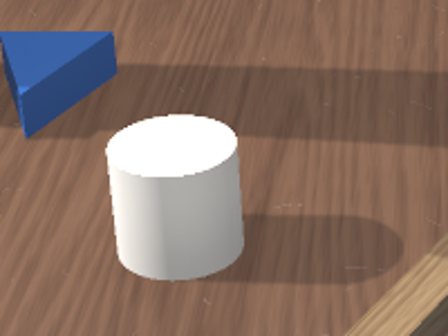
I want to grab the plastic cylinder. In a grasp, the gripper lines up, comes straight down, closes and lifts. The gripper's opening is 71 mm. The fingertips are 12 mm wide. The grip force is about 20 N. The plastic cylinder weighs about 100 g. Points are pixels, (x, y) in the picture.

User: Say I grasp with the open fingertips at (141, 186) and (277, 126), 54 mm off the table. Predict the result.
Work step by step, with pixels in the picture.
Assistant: Way in: clear.
Between the pads: nothing. They close 4 mm short of it.
Answer: The fingers miss it, and close on air.
